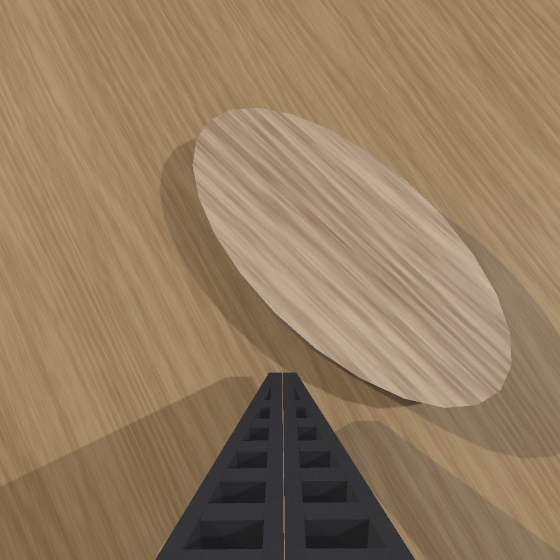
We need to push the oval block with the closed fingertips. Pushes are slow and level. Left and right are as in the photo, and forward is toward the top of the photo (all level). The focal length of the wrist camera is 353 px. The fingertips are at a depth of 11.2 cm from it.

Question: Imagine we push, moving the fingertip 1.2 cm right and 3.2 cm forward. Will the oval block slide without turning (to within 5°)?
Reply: Yes

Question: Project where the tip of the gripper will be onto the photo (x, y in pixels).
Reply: (317, 290)

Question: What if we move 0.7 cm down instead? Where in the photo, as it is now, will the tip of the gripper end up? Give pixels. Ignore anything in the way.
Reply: (282, 386)

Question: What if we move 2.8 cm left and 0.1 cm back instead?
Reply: (195, 393)
